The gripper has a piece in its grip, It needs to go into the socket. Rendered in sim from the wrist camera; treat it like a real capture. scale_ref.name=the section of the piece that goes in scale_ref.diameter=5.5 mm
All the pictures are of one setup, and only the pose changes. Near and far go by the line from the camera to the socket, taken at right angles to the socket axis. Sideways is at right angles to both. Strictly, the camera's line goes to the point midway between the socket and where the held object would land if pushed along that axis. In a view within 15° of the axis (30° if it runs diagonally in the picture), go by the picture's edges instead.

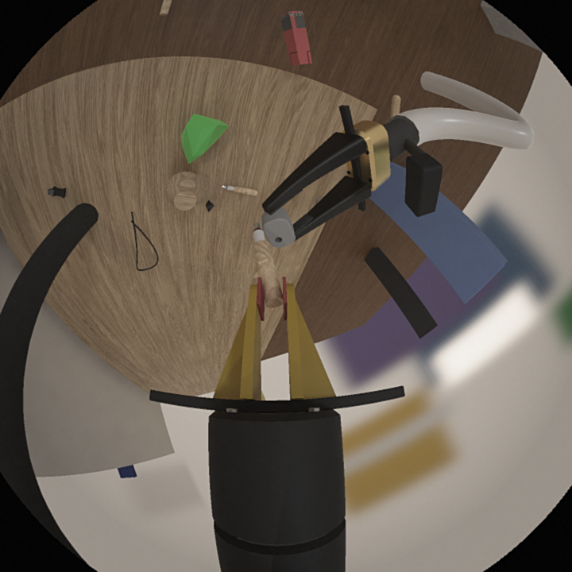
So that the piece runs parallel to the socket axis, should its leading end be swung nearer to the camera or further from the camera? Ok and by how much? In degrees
0 deg
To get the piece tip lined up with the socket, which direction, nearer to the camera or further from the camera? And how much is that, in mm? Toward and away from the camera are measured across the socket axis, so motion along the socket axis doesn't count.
further, 19.5 mm
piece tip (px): (256, 224)
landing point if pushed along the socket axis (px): (256, 224)

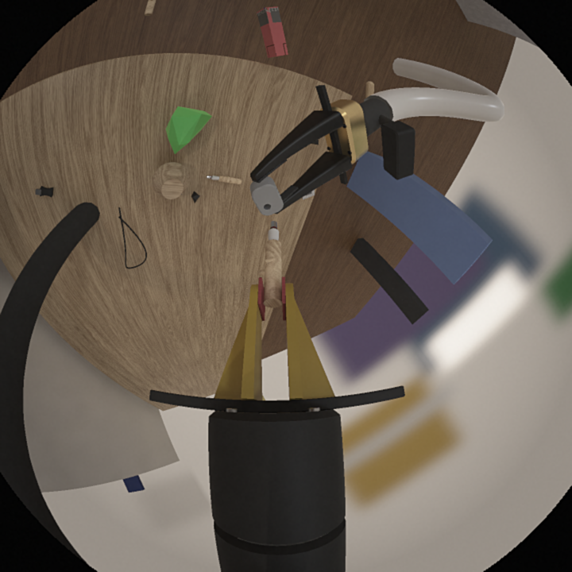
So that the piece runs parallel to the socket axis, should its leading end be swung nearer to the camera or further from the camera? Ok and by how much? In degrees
nearer, 2 deg
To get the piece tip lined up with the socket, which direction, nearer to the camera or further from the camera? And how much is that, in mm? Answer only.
further, 3.3 mm
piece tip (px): (273, 223)
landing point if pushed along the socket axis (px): (268, 203)

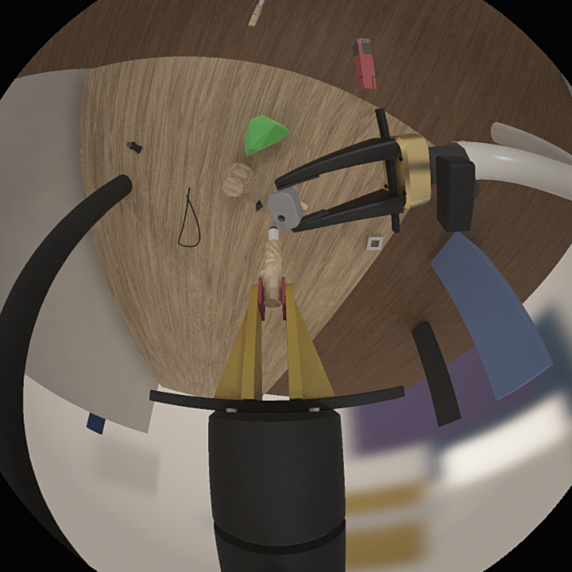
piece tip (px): (273, 223)
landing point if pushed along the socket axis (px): (277, 218)
